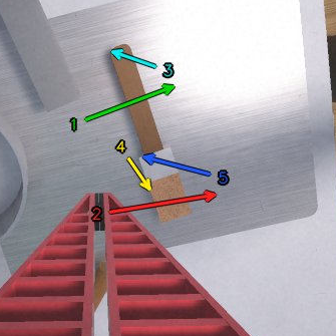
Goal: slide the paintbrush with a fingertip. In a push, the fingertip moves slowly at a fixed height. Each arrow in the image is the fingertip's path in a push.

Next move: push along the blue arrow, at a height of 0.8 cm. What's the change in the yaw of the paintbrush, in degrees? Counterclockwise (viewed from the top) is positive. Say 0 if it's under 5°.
-17
